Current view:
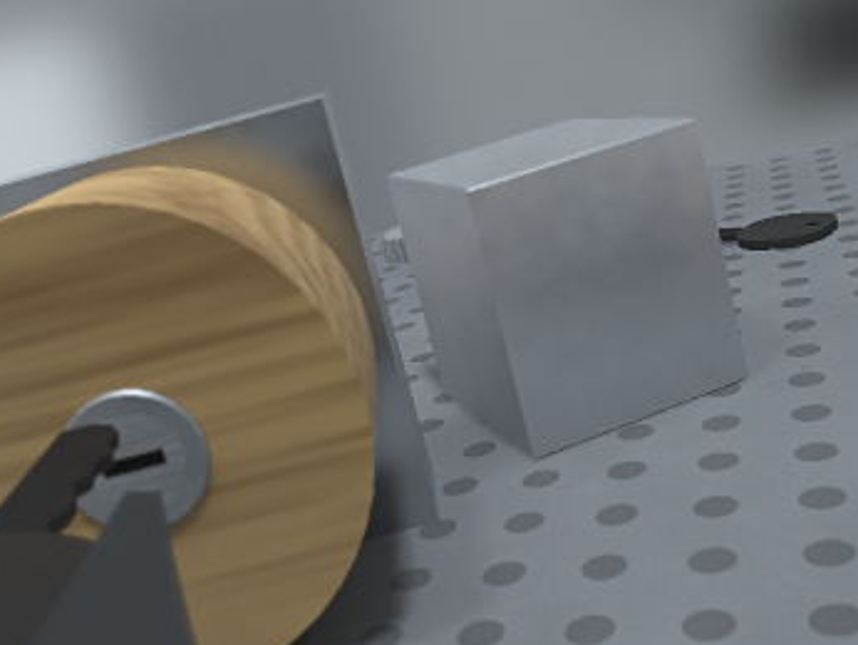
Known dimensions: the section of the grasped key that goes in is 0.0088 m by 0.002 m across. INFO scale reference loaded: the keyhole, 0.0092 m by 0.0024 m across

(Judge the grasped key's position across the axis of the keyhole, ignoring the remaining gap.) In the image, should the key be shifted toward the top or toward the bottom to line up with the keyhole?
Toward the bottom

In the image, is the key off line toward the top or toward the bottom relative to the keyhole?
Toward the top

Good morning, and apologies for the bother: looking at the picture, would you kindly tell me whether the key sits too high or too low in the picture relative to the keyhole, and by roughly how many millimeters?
Too high, by 7 mm

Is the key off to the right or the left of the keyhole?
It's off to the left.

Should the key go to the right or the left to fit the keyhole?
It should go to the right.

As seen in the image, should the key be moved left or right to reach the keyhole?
Right

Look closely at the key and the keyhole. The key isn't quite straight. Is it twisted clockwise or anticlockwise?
clockwise

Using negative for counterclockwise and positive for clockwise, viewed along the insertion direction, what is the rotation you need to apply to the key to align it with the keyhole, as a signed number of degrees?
-15°
